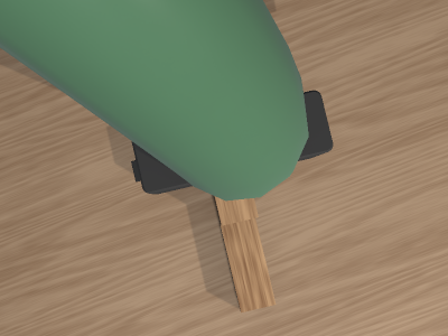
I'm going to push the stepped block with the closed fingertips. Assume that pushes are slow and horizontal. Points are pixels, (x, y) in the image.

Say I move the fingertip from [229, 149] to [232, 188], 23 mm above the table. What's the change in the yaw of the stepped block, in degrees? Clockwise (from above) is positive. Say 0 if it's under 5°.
0
